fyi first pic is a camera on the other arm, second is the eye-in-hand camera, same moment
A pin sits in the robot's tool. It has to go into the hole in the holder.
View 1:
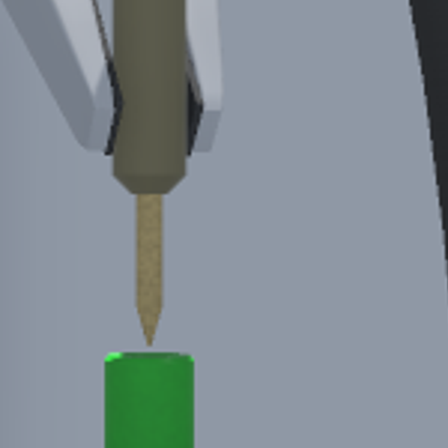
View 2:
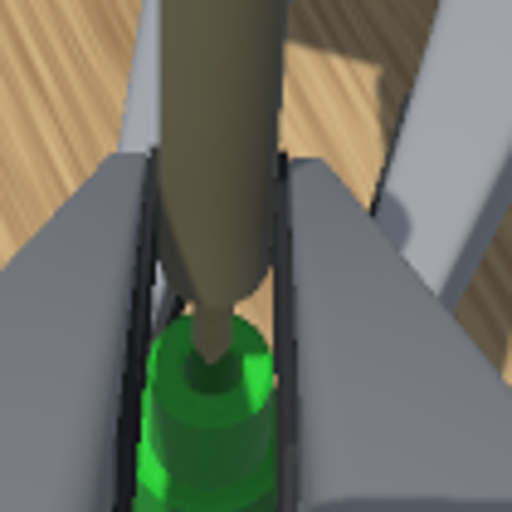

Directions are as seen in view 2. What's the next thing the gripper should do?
It's lined up and straight, so guide it straight in.
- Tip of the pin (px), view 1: x=149, y=345
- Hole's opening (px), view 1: x=149, y=355
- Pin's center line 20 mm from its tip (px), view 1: x=149, y=120
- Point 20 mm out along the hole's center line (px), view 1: x=149, y=129
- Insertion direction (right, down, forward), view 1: [0.00, 1.00, -0.01]
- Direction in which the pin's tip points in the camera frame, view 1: [0.00, 1.00, -0.01]
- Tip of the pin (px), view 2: x=211, y=362
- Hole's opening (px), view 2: x=211, y=365
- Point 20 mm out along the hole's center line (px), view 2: x=216, y=222
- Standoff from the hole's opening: 0.8 mm
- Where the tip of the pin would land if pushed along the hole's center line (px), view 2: x=210, y=367
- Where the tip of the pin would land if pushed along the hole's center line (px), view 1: x=149, y=354
